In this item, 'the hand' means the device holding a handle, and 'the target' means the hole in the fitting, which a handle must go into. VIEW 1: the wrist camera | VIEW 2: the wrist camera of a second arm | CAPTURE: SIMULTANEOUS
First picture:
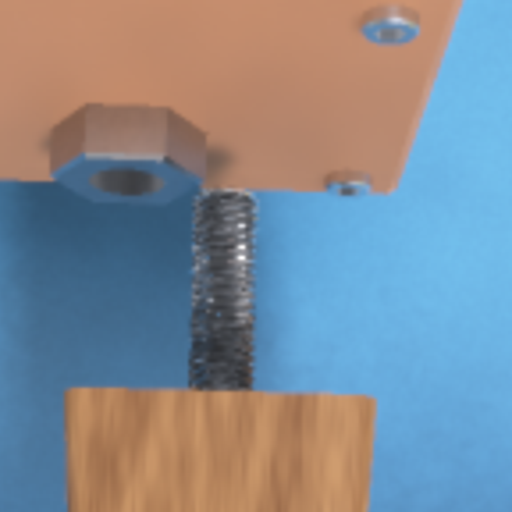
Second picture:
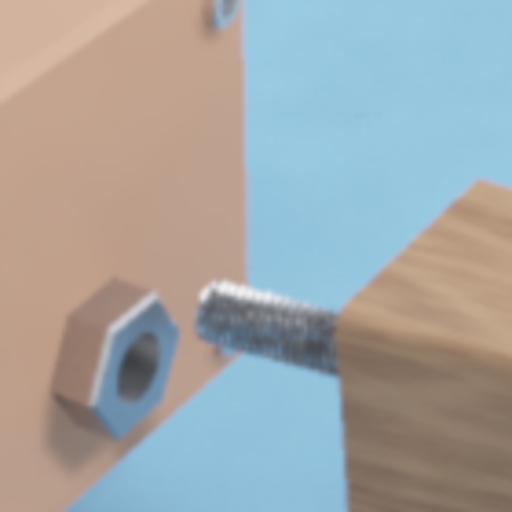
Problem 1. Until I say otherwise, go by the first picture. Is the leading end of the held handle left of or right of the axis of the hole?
right
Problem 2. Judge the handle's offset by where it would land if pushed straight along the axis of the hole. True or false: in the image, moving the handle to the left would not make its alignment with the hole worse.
True
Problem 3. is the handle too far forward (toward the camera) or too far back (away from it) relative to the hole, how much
too far forward, 1.9 mm
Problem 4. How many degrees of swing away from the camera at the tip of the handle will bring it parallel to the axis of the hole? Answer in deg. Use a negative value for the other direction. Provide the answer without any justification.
-4.1
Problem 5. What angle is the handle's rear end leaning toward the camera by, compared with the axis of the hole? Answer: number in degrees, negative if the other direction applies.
4.1
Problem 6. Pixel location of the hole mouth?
(126, 182)
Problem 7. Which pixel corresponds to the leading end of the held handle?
(225, 198)
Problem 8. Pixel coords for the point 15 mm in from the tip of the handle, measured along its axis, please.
(221, 354)
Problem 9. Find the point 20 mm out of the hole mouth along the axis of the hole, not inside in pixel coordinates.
(116, 393)
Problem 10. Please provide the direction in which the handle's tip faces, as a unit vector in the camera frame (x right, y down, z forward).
[0.03, -0.95, 0.30]
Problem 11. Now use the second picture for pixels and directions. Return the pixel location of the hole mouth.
(138, 368)
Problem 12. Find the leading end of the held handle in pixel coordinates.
(209, 311)
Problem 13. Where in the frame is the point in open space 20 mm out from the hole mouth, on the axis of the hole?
(321, 435)
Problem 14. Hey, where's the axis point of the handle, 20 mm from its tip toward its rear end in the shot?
(395, 359)
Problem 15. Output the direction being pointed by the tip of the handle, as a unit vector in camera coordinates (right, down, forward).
[-0.78, -0.31, 0.53]
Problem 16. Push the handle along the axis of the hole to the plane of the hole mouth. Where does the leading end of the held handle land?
(193, 305)
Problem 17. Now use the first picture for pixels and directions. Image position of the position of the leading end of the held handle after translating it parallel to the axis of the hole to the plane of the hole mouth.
(226, 179)
